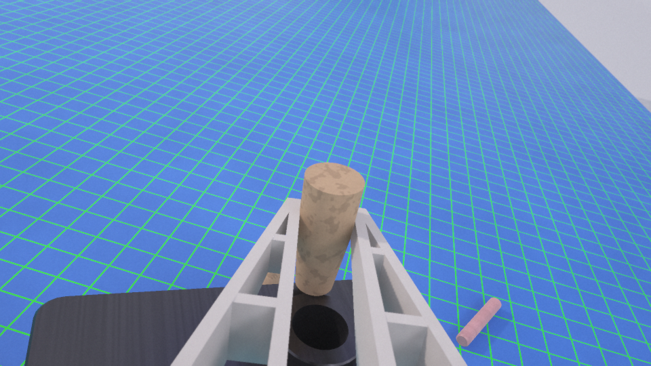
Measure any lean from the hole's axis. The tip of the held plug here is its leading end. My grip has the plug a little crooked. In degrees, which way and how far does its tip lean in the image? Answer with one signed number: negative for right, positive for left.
-3.7°
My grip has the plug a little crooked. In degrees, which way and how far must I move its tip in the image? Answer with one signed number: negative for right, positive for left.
3.7°
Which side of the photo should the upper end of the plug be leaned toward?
The right.
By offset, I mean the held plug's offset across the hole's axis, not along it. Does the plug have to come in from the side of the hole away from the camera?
Yes
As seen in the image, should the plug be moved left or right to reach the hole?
Right
